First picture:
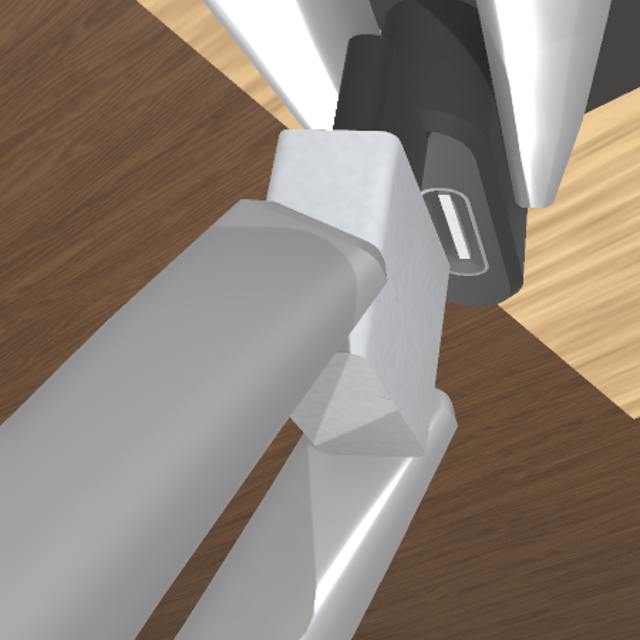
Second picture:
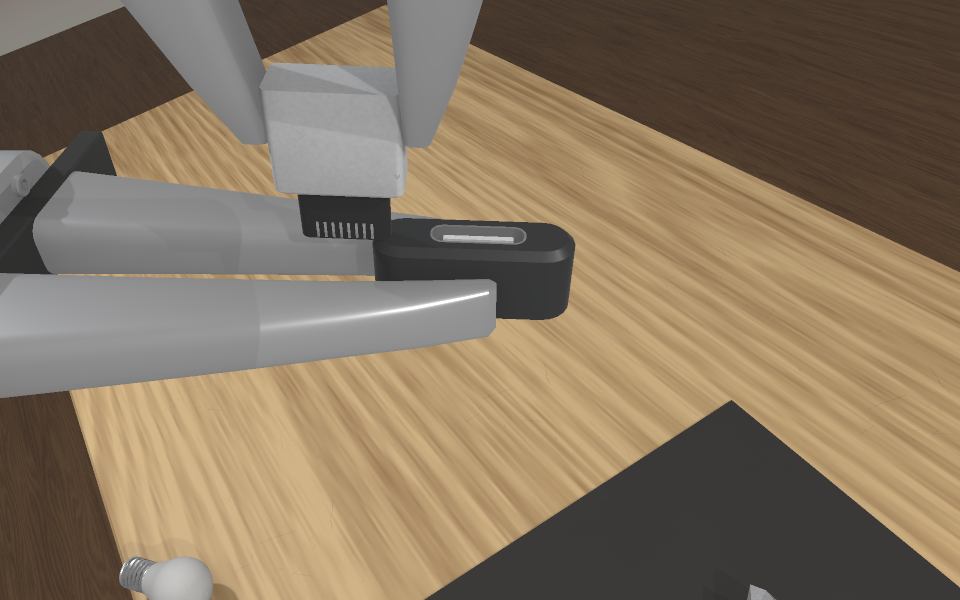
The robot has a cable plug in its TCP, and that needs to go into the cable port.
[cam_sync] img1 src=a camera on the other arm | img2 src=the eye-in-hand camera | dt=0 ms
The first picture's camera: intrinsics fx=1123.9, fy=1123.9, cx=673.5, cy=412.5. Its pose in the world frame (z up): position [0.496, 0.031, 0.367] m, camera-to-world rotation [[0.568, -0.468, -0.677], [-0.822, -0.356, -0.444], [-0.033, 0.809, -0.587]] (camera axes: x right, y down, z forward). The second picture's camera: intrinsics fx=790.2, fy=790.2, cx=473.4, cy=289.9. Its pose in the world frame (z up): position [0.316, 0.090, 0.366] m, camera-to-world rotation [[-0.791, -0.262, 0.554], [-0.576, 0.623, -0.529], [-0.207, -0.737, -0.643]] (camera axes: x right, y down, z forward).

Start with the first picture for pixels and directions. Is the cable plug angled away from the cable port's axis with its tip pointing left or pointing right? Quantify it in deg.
1.8° right
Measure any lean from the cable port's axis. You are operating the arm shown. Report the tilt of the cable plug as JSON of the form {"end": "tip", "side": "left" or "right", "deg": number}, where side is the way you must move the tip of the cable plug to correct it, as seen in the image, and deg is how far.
{"end": "tip", "side": "left", "deg": 1.8}
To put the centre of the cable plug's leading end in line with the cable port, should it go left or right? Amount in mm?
8 mm right
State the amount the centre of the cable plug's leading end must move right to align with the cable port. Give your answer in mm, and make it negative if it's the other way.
+8
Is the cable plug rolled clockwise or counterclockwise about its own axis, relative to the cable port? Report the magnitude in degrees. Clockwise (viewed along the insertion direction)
0.7° counterclockwise
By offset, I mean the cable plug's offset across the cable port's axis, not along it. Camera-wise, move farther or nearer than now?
Farther
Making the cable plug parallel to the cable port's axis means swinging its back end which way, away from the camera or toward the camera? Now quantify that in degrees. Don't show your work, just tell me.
1.5° toward
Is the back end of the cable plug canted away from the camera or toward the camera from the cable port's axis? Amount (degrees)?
1.5° away
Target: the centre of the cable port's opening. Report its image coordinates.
(454, 234)
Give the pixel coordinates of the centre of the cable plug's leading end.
(390, 94)
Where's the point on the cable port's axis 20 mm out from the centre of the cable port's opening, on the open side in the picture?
(440, 392)
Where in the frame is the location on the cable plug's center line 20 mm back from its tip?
(360, 281)
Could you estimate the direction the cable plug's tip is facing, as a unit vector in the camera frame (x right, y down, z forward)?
[0.04, -0.93, 0.37]
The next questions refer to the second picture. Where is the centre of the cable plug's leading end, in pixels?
(347, 233)
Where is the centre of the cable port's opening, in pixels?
(478, 234)
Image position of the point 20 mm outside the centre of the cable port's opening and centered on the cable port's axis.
(481, 142)
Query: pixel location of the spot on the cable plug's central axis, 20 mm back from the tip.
(339, 142)
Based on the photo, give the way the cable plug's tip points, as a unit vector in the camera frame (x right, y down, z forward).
[-0.04, 0.75, 0.67]
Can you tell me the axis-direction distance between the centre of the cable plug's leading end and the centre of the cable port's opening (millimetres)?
0
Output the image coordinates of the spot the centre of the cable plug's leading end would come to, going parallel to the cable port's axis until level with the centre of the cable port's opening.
(347, 234)
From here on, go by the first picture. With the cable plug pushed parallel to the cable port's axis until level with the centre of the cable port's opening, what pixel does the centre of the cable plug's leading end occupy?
(391, 91)
